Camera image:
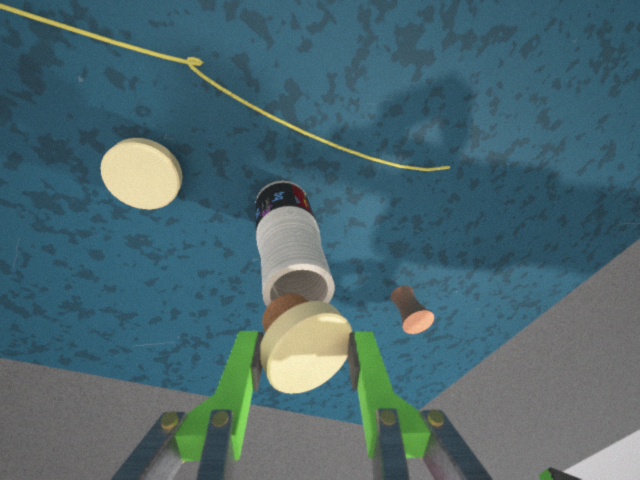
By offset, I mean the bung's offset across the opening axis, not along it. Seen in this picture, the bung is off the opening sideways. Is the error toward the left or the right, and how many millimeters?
Toward the left, 8.3 mm
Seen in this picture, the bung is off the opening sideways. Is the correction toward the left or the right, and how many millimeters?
Toward the right, 8.3 mm
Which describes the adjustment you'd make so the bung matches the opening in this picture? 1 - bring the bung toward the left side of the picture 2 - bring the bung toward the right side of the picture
2
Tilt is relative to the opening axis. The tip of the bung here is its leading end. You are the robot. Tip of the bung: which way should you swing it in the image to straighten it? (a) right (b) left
a
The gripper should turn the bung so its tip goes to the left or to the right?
So the tip goes to the right.
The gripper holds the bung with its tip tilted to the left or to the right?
The tip is tilted to the left.
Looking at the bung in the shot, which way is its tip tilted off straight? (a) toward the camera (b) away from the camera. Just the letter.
b
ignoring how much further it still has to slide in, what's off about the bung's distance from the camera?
it's too far
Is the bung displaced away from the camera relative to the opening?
Yes
